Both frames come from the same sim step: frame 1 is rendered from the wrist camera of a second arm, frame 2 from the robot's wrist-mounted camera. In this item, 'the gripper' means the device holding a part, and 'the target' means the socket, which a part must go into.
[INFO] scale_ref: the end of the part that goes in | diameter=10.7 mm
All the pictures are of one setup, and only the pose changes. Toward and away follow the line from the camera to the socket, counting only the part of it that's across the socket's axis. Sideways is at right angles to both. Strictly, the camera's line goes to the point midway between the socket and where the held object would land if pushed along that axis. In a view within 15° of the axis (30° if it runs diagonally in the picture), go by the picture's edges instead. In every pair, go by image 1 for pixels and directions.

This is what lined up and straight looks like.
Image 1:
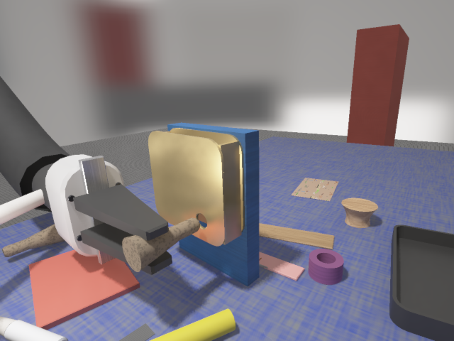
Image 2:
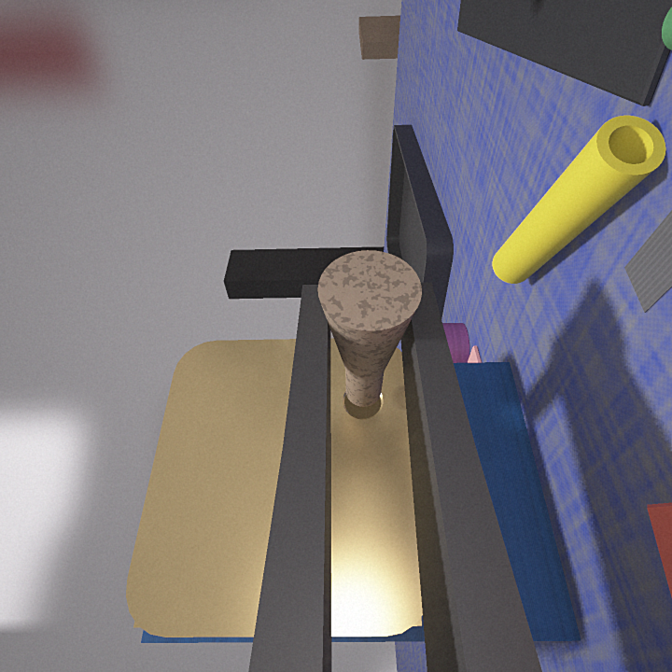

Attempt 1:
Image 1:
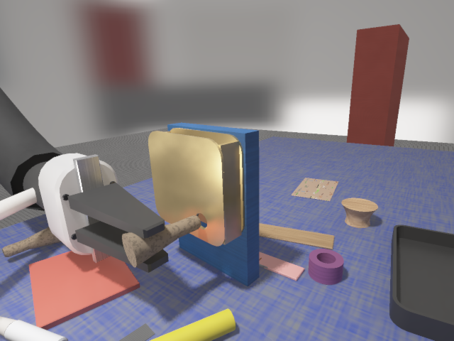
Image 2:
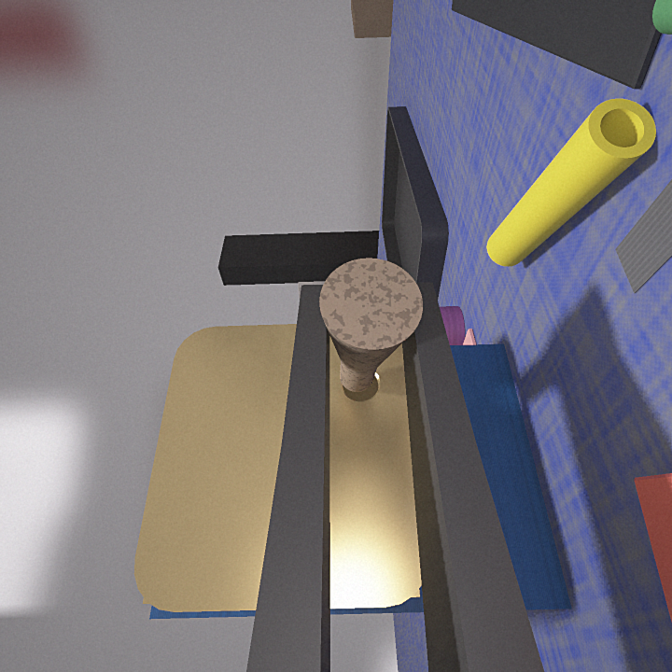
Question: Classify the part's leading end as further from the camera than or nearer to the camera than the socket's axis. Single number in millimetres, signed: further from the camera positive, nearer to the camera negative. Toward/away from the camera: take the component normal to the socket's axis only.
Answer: -1

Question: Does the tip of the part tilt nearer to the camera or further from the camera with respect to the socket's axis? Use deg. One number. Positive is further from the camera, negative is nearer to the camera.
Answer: -7.7

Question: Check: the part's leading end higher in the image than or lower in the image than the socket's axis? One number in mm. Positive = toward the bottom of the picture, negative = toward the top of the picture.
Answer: -1

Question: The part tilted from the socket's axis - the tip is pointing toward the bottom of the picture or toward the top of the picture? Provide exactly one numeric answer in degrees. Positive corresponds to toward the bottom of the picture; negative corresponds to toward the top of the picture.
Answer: 2.1
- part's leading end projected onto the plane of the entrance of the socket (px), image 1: (201, 219)
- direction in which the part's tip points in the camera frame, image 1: [0.76, -0.25, 0.60]

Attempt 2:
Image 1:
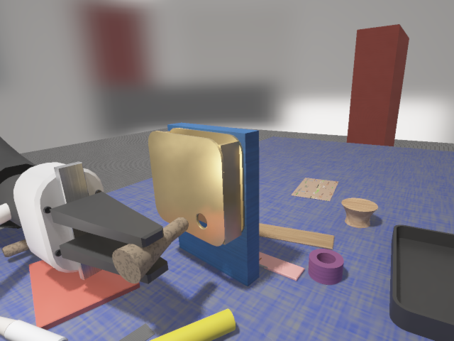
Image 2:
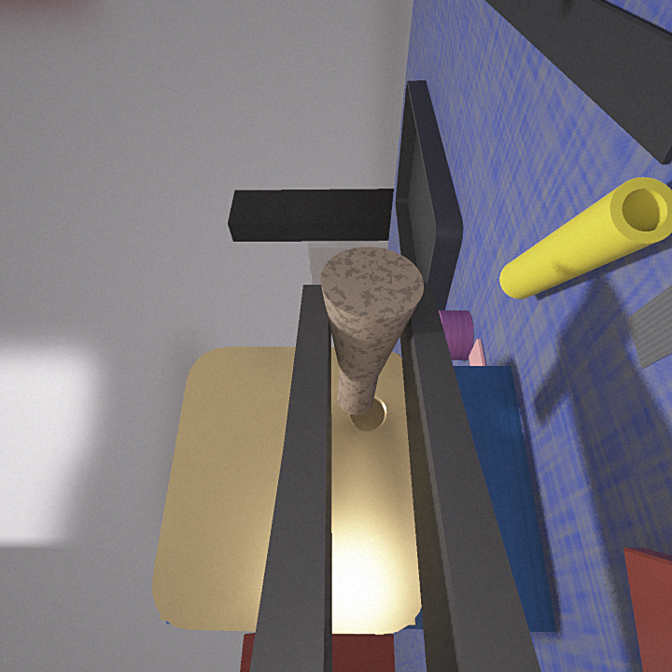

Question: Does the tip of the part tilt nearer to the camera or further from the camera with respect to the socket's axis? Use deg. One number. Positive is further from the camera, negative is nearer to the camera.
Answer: 9.3

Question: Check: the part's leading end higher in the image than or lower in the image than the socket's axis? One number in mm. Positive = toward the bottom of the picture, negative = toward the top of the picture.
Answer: -4

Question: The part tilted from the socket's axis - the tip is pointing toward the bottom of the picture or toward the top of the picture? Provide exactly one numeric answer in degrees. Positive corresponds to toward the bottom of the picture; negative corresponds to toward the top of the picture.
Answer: -10.1
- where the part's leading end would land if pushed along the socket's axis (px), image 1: (199, 215)
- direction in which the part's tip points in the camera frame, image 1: [0.48, -0.33, 0.81]

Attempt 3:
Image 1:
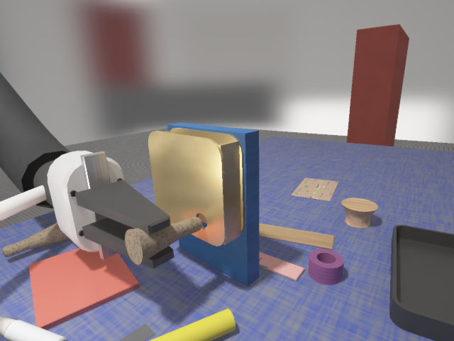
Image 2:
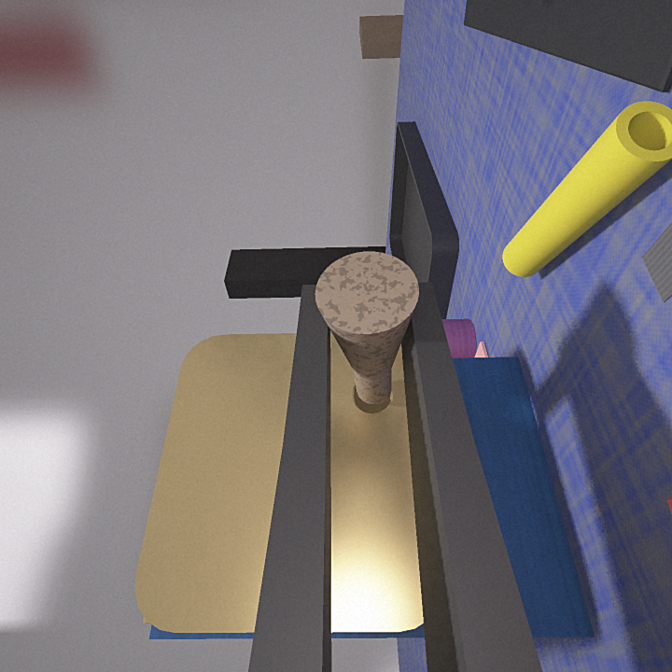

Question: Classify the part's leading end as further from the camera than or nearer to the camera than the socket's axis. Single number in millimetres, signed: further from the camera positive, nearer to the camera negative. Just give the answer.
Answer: 0

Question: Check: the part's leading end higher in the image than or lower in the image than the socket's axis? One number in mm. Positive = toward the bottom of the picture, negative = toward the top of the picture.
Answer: 0

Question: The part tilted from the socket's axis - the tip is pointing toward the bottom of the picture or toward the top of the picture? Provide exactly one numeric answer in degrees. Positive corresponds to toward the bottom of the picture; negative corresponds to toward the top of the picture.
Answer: 4.6
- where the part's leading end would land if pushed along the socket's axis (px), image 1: (201, 221)
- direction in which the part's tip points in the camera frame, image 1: [0.69, -0.16, 0.71]

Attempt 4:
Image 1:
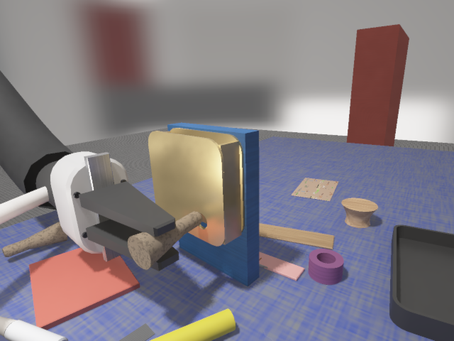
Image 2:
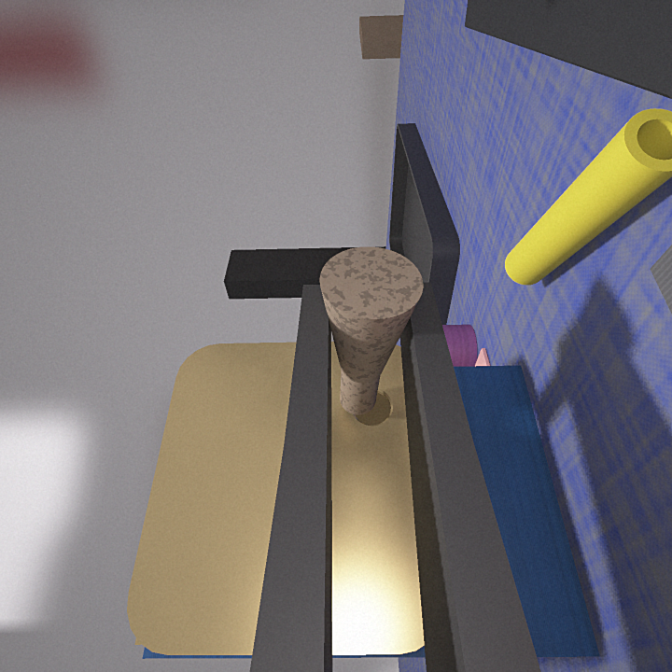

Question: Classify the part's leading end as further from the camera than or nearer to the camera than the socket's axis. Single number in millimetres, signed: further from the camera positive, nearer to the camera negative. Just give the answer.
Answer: -2

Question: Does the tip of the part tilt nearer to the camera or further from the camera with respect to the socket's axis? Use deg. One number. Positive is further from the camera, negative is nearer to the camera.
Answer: 3.2

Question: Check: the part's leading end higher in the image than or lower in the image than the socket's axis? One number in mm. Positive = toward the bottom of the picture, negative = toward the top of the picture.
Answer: -4

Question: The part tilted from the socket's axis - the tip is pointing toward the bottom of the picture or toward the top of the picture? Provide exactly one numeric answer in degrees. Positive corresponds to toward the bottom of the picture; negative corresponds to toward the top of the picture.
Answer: -5.2
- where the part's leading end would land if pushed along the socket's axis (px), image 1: (201, 215)
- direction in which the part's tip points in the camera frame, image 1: [0.59, -0.30, 0.75]
